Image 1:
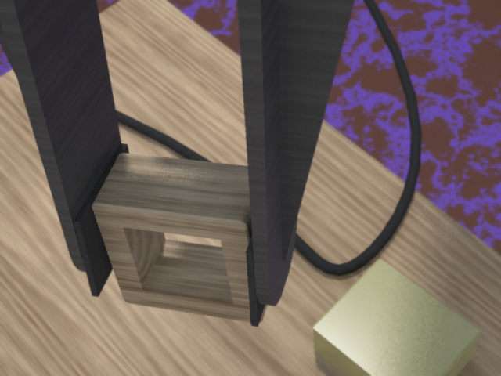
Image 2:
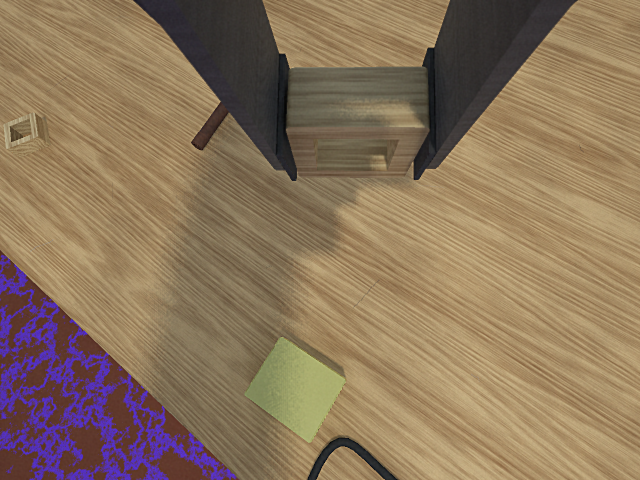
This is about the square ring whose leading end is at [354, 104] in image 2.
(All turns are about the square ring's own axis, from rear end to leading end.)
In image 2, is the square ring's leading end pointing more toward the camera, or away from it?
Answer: Away
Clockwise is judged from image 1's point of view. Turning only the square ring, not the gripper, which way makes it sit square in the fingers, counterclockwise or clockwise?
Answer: Clockwise
